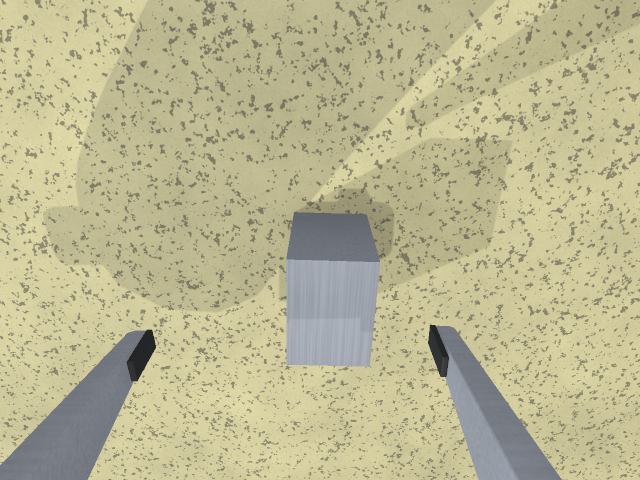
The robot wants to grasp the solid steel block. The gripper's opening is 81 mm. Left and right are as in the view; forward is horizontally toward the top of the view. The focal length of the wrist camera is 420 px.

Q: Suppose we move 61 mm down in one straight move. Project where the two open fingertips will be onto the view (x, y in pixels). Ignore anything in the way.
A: [205, 249] and [395, 246]

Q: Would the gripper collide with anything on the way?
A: No.

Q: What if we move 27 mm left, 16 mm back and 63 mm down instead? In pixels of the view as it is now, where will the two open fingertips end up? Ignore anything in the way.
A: [150, 279] and [330, 276]

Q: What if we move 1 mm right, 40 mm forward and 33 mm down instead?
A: [175, 174] and [422, 169]
